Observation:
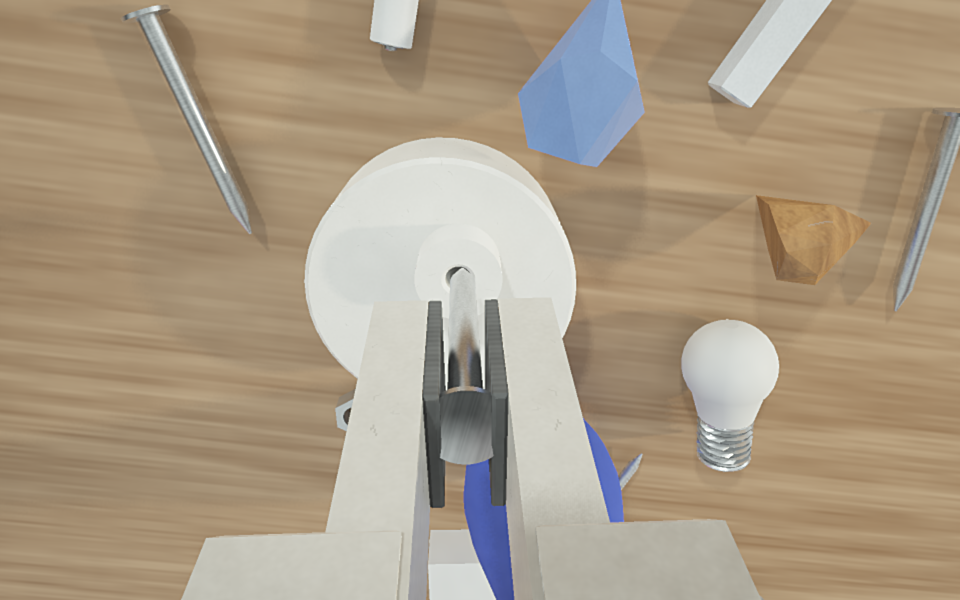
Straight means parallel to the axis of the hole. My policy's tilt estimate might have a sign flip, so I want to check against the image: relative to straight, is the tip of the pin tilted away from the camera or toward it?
The tip is tilted away from the camera.

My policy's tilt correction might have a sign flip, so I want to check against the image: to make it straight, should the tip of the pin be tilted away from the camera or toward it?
The tip should be tilted toward the camera.

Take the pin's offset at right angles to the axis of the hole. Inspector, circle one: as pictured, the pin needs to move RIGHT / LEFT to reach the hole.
Left

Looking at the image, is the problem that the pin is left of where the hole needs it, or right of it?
It's right of it.

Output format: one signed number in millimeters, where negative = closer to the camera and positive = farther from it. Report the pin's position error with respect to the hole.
-7

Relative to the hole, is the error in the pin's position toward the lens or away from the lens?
Toward the lens
